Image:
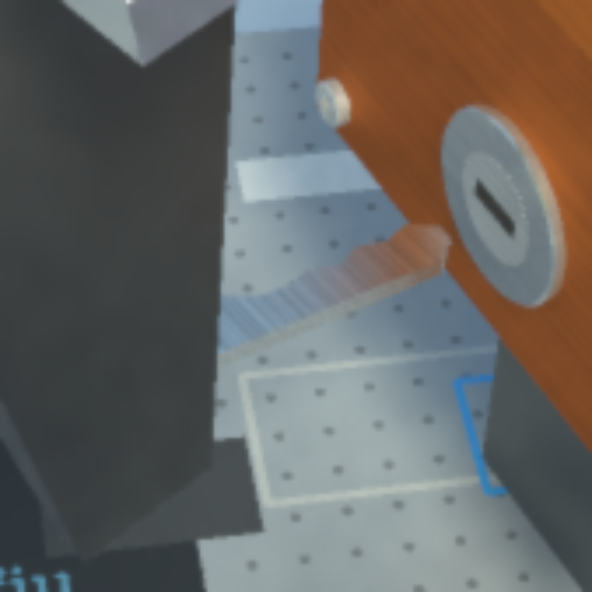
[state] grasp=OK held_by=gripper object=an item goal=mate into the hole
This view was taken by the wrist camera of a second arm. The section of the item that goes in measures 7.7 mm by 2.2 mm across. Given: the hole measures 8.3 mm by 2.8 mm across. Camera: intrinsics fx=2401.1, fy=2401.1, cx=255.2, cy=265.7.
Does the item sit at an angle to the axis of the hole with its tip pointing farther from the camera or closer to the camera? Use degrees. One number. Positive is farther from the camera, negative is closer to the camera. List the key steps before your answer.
Tip at [443, 238]
20 mm back along its center line: [295, 300]
If it were straight, that would be at [287, 298]
The difference has a component of 6.7 px closer to the camera
At about 3.13 px/mm, that's 6.7 / 3.13 = 2.1 mm
Its back end leans asin(2.1 / 20) = 6° that way, so its tip points farther from the camera
=> 6
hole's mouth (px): [495, 208]
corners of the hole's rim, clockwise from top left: [476, 176], [515, 223], [513, 240], [474, 194]
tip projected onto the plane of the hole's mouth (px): [493, 219]
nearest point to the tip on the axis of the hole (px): [444, 228]
